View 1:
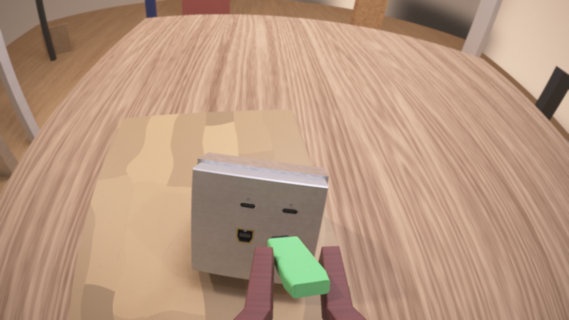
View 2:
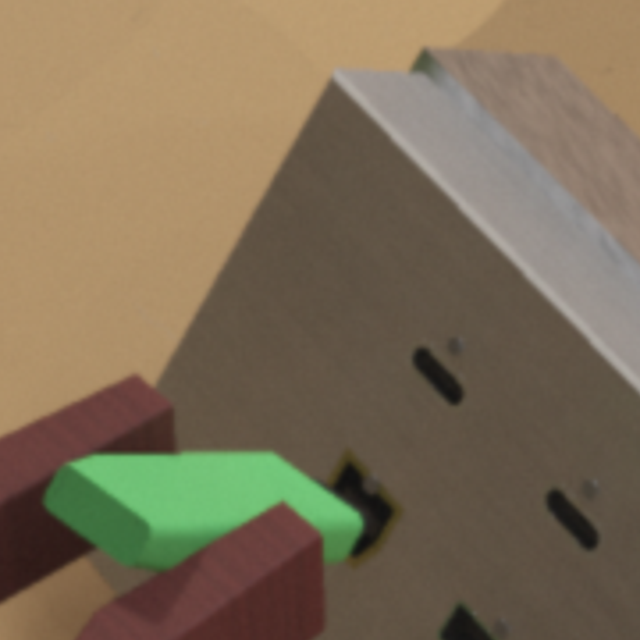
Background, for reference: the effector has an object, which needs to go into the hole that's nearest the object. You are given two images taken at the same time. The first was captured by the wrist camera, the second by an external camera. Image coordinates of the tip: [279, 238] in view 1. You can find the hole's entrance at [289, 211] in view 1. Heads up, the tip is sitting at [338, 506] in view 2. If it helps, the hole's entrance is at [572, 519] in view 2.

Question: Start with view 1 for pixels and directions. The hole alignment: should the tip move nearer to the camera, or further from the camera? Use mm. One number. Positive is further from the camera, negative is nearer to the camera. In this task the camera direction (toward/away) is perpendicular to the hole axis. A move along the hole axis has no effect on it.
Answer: -0.2

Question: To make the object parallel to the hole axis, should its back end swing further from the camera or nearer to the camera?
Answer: Further

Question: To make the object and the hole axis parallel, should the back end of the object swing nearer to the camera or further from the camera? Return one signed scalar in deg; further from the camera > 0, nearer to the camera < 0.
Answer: +9

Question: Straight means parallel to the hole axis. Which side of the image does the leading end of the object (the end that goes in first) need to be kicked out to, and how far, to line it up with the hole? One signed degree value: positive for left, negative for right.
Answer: -12°

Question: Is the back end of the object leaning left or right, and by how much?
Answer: Right, 12°

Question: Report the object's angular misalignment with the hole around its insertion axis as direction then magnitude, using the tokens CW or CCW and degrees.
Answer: CCW 8

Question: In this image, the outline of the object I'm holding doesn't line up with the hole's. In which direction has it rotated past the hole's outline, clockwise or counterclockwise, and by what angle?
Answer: Counterclockwise, 8°.
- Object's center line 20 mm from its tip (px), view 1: [289, 254]
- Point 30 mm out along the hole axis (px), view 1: [290, 236]
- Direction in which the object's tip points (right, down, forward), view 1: [-0.21, -0.03, 0.98]
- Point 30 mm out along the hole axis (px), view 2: [380, 531]
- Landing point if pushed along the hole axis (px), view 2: [540, 495]
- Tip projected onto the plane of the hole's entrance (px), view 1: [281, 211]
